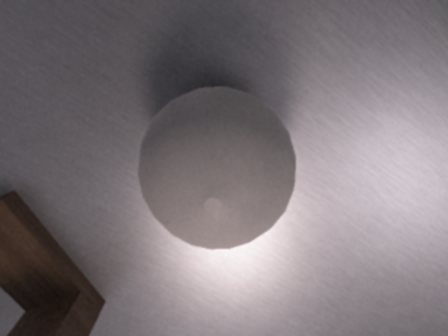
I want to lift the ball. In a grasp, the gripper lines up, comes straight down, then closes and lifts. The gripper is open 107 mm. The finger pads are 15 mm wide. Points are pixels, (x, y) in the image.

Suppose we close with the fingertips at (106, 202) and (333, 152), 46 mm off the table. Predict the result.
It's held firmly, and lifts cleanly.
